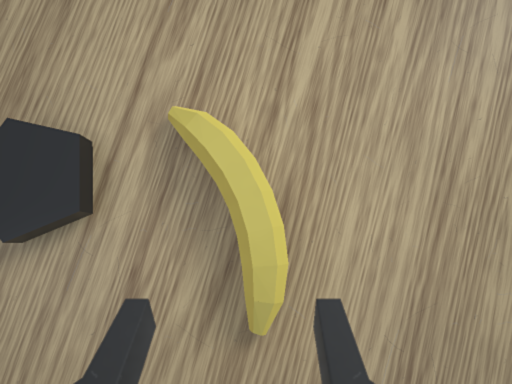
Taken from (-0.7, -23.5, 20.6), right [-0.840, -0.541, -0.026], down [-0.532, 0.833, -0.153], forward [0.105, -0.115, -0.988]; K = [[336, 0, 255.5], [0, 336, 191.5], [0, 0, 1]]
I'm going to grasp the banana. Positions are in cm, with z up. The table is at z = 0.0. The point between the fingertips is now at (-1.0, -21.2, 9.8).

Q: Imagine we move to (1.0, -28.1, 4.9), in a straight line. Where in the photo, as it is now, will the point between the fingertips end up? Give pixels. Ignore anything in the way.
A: (287, 143)

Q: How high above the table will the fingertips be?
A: 4.9 cm

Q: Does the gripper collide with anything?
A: No

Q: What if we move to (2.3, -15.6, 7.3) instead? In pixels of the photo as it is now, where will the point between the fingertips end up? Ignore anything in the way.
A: (84, 380)

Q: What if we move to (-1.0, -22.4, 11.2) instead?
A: (254, 283)
